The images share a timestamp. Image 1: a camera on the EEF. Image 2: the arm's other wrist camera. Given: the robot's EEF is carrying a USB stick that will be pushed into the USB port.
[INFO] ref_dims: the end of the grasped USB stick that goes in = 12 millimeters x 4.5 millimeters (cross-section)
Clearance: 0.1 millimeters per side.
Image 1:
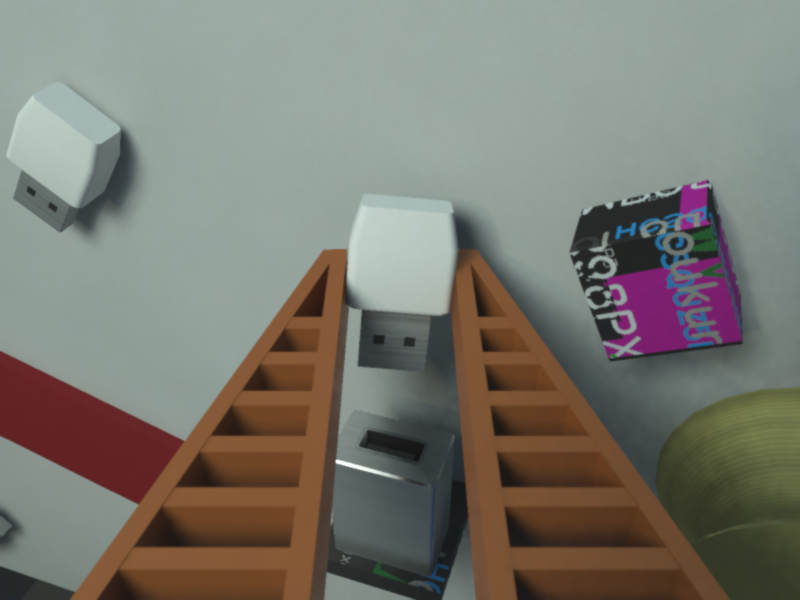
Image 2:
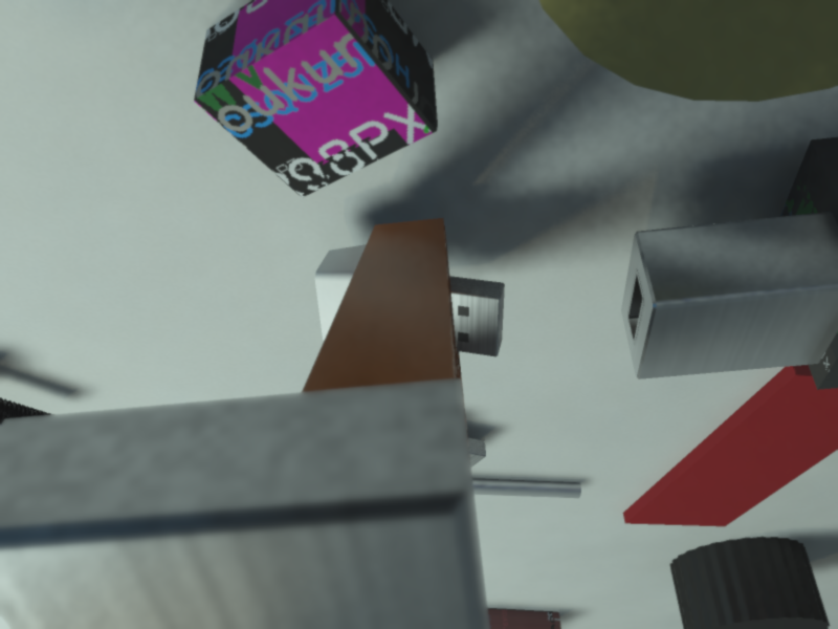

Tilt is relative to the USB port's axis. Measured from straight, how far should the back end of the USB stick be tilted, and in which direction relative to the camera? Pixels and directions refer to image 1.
14.6°, toward the camera

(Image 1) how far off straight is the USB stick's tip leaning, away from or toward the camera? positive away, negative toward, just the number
-14.6°

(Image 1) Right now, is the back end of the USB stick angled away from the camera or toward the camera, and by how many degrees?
Away from the camera, 14.6 degrees

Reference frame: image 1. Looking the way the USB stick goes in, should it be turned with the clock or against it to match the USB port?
With it

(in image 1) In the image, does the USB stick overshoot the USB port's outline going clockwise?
No.

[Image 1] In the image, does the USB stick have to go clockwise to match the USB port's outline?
Yes.

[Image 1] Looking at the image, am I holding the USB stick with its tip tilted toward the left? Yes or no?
Yes

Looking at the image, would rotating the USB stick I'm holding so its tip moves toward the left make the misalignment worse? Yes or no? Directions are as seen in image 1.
Yes
